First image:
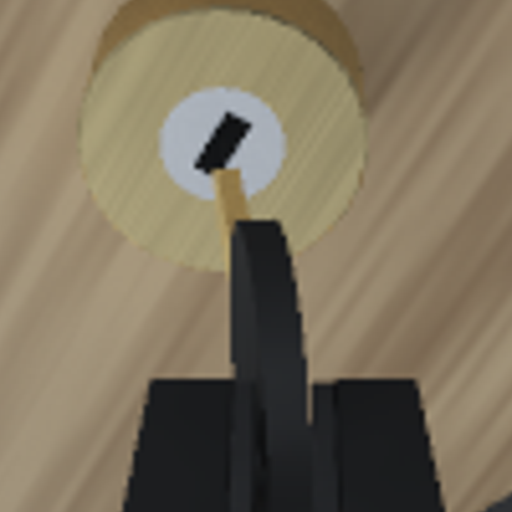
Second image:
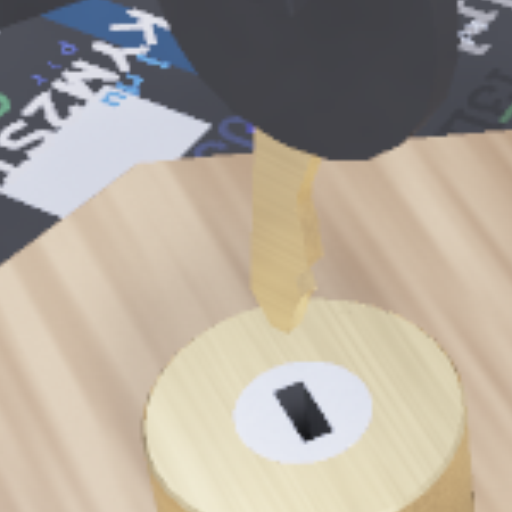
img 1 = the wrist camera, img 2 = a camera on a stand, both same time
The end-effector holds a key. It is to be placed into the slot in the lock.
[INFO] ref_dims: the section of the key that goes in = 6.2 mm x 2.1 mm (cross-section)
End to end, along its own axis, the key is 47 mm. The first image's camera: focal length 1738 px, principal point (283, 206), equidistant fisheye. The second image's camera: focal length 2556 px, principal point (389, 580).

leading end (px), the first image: (224, 181)
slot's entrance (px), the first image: (222, 145)
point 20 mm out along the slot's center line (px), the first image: (215, 240)
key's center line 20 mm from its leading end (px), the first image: (248, 301)
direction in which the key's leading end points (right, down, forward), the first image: [-0.13, -0.51, 0.85]
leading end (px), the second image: (286, 323)
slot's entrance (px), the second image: (303, 411)
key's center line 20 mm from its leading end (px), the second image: (293, 134)
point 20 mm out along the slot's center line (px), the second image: (278, 245)
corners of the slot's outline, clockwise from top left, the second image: (272, 392), (302, 380), (334, 431), (304, 443)
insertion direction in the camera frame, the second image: [0.07, 0.63, 0.77]
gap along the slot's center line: 10.1 mm
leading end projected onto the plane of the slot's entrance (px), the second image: (298, 403)
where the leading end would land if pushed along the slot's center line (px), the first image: (227, 136)
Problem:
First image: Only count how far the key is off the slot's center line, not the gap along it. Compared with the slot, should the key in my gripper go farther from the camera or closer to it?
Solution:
It should go farther from the camera.
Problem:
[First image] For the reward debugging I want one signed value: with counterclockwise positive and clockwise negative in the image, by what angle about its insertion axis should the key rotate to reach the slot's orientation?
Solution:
-30°
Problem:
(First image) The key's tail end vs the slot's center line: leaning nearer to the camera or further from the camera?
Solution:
further
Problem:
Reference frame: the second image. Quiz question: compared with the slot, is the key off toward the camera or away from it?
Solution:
Away from it
